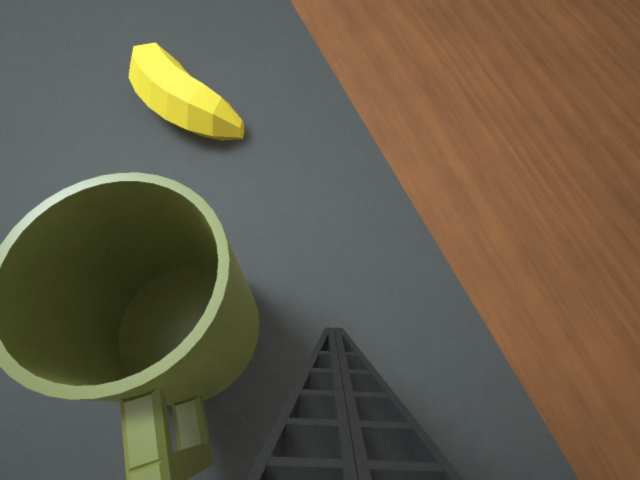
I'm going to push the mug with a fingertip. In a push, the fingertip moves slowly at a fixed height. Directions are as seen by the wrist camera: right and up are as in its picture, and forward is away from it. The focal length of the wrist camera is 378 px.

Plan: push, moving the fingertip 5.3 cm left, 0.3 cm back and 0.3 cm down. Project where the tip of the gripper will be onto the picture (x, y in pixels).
(196, 343)

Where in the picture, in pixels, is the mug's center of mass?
(165, 324)

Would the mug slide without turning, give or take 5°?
No.

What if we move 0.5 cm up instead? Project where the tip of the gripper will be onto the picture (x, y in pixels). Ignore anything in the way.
(333, 321)

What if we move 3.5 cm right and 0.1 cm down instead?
(420, 338)

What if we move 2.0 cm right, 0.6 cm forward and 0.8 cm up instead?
(380, 313)

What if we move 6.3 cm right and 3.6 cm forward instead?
(458, 316)

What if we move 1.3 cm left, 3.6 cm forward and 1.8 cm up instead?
(303, 279)
